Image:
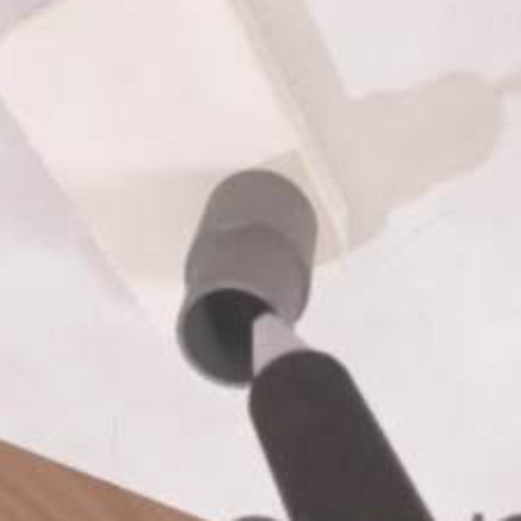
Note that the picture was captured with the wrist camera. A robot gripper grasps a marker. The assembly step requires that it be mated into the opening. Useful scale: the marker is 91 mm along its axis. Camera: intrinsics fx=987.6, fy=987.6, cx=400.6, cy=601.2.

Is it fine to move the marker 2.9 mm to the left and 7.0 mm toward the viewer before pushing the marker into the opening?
No. That move goes the wrong way. Swing the marker's tail end 15° to the left and 7° away from the viewer, pivoting on its leading end. Move the marker 2.9 mm to the left and 7.0 mm away from the viewer. Then push it straight in.
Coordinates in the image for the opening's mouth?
(234, 337)
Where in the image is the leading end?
(258, 308)
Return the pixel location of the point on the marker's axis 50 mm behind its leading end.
(324, 448)
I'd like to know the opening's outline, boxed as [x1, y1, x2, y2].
[182, 288, 285, 383]
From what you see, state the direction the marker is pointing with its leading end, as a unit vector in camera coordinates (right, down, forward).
[-0.29, -0.61, 0.74]
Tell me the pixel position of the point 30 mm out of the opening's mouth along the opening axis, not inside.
(212, 425)
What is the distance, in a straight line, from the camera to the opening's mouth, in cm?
18.7 cm
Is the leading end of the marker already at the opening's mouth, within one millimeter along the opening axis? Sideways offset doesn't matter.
Yes
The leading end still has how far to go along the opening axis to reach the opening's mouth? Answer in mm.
0.4 mm
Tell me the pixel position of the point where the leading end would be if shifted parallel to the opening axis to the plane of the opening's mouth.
(258, 307)
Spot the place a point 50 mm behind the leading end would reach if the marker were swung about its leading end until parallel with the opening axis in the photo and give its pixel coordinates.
(223, 467)
